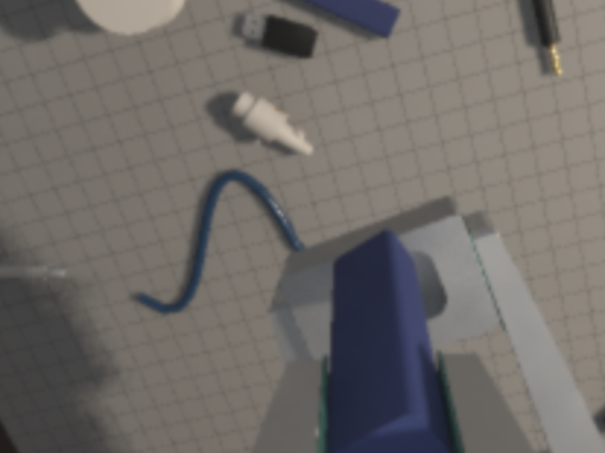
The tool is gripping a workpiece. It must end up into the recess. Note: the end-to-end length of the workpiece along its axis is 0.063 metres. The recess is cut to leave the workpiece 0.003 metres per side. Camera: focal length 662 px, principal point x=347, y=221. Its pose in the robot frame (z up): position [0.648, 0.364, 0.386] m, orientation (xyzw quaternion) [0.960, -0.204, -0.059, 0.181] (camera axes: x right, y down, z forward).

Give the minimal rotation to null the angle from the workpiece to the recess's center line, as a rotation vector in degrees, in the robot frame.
[-6, 0, 0]
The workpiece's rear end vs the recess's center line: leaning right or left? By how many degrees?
right, 2°
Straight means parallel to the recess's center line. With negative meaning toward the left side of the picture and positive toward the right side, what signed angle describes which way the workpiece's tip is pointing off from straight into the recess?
-2°
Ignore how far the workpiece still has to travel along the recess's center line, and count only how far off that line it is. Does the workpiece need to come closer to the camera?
No.
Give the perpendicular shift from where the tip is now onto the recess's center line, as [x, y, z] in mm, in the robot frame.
[1.4, -9.7, 0.5]
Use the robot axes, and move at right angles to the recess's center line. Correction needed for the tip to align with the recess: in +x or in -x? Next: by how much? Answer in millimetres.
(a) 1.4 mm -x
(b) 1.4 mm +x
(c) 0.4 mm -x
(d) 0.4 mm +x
b
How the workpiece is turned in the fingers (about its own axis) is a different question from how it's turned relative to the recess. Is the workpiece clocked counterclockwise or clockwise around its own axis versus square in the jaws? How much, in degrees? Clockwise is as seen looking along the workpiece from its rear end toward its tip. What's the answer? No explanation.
counterclockwise, 31°
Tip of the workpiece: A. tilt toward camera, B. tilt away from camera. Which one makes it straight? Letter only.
B
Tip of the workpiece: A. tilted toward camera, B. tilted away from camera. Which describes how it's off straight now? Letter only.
A
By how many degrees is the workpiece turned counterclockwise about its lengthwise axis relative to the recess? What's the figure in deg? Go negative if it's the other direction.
12
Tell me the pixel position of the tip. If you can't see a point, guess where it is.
x=374, y=264
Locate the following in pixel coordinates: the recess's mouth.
x=395, y=294
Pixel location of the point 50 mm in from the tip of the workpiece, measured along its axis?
x=384, y=404
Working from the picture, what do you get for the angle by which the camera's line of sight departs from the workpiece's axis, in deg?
28°
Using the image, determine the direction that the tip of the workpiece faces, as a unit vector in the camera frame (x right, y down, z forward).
[0.00, -0.40, 0.92]
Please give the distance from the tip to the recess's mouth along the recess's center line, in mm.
1.8 mm
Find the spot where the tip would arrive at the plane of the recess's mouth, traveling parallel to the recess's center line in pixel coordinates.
x=374, y=261
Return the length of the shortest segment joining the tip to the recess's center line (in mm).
9.8 mm
